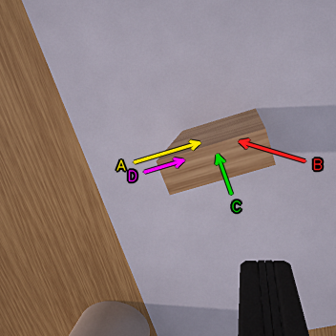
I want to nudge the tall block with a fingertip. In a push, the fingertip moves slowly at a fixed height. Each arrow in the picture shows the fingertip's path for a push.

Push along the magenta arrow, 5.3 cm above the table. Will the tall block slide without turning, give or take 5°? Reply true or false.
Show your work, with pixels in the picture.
The push goes from (145, 171) to (182, 160).
In the picture, it goes mostly right.
The center of mass is at (219, 144). Projected to the push's height, it's at (218, 150).
The push's line passes through the center of mass.
Pushing right, through the center of mass, slides it with almost no turn.
Answer: true
